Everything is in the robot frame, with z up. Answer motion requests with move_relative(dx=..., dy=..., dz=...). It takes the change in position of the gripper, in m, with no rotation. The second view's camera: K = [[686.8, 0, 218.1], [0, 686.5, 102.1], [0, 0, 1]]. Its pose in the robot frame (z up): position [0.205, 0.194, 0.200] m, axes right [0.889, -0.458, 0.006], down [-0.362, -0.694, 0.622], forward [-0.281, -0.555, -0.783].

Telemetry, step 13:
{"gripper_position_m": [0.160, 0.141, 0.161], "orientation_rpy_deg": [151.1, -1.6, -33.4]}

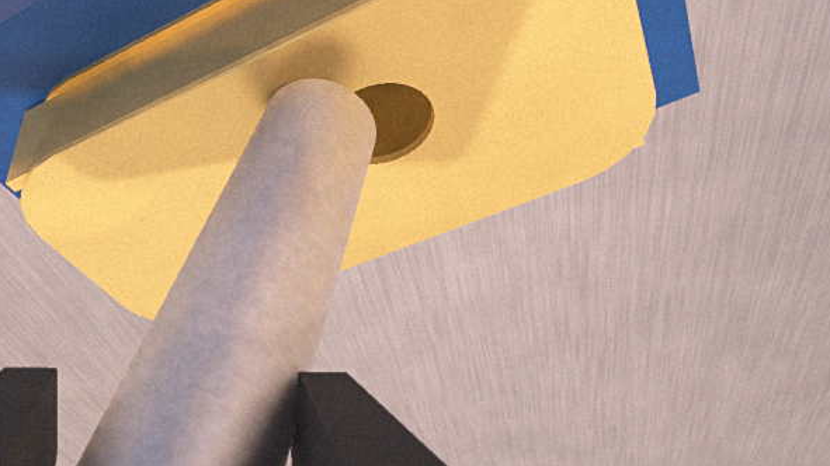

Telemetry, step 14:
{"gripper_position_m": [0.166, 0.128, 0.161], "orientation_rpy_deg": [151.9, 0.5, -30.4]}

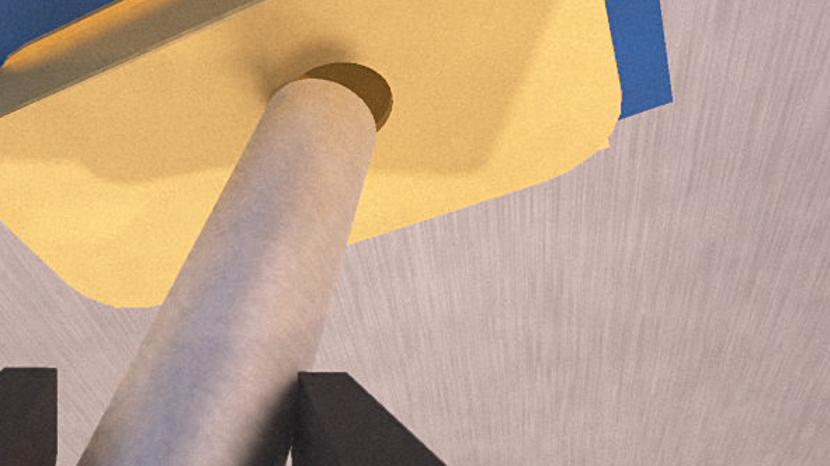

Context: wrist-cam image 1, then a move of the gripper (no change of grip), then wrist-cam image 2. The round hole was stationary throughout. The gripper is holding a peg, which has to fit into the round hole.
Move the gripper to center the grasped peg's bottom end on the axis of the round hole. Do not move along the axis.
move_relative(dx=0.003, dy=-0.003, dz=0.000)
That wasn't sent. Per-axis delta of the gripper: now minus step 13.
[0.006, -0.013, 0.000]
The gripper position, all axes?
[0.166, 0.128, 0.161]
